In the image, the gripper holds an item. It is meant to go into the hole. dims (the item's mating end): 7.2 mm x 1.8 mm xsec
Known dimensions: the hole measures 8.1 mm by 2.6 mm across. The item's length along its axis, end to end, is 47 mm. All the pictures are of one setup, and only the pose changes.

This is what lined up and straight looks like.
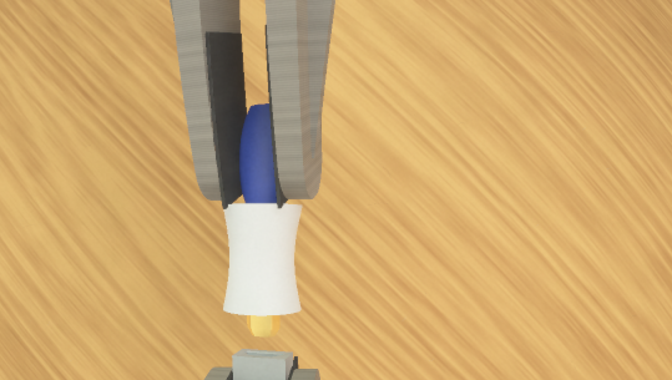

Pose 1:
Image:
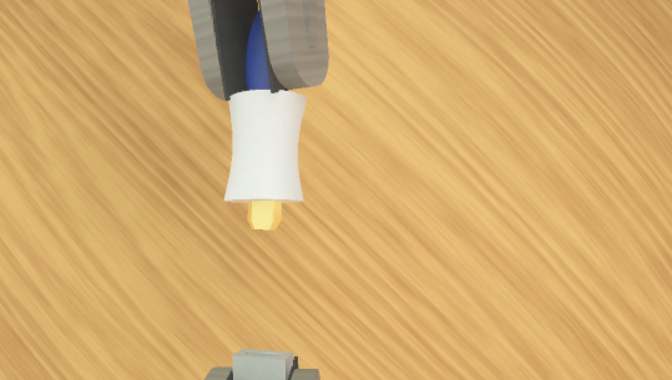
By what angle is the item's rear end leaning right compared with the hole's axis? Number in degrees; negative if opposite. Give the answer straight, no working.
0

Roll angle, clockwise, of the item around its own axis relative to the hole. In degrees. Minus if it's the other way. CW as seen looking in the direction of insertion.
0

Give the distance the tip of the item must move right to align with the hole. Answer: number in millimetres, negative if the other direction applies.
0

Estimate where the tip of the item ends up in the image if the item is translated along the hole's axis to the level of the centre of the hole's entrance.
(263, 354)

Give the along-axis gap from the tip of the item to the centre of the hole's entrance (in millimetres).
26

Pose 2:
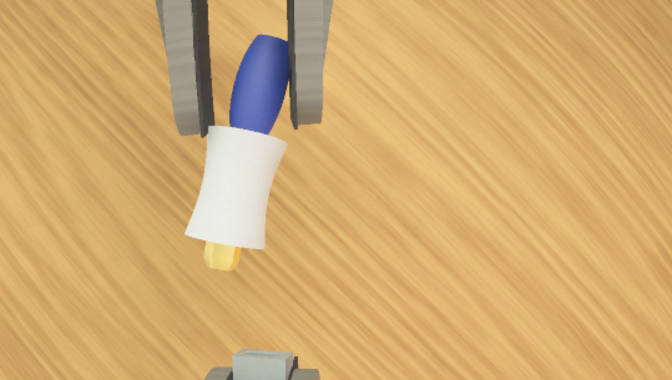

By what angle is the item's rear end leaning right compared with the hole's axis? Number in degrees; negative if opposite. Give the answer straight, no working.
11

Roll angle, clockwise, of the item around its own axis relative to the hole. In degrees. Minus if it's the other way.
-28

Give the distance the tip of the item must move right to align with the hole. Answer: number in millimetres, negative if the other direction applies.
8

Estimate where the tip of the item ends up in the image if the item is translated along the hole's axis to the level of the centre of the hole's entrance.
(222, 356)

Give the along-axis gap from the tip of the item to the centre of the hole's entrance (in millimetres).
18

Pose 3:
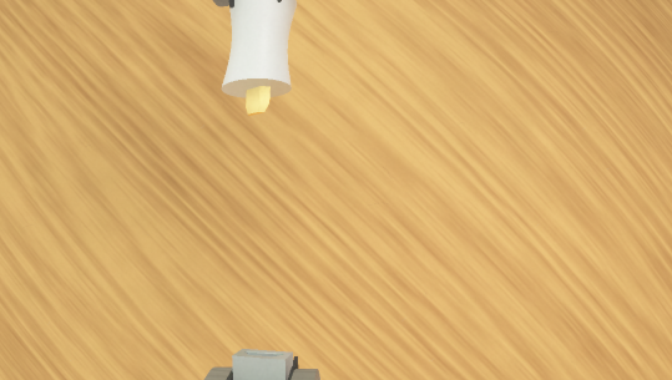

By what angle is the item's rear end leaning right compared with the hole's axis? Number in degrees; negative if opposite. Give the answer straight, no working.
0

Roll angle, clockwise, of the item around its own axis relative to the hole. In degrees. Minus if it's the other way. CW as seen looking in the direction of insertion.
28

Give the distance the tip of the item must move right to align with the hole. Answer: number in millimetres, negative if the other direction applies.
2

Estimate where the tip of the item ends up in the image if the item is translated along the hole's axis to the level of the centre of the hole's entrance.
(251, 346)

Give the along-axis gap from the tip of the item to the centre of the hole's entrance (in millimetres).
51

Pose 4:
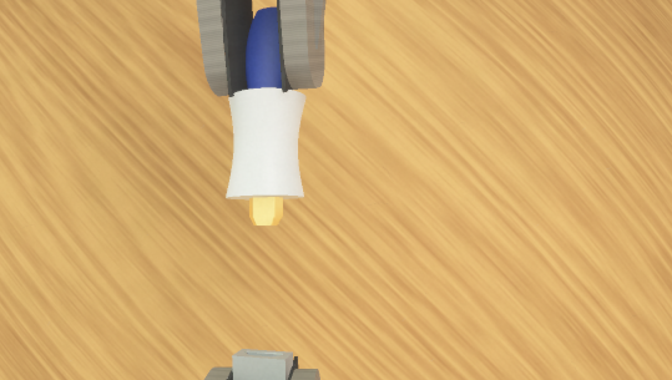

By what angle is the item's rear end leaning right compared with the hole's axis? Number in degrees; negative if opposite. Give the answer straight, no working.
-1

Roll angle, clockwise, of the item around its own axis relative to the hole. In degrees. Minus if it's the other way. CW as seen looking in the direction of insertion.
0

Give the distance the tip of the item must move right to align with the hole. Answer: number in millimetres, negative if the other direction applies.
-1

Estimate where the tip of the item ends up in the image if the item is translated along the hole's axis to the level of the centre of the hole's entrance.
(265, 352)

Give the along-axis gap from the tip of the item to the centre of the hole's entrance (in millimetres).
26

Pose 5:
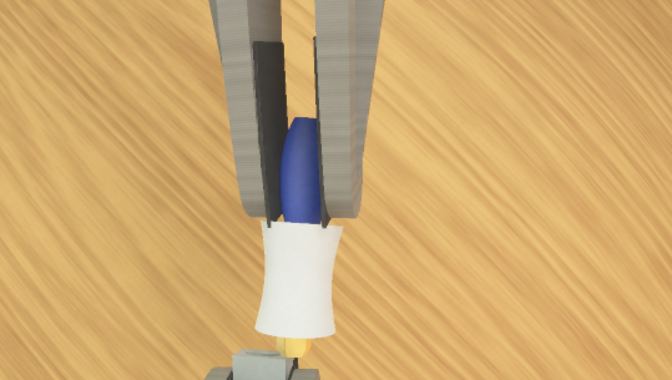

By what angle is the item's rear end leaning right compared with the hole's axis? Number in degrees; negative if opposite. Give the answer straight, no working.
3

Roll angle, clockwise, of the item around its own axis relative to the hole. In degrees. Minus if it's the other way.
-27

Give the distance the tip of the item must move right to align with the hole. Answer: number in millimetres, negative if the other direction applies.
-6

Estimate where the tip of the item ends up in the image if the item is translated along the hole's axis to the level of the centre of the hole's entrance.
(293, 357)

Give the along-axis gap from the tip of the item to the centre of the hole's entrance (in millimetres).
0
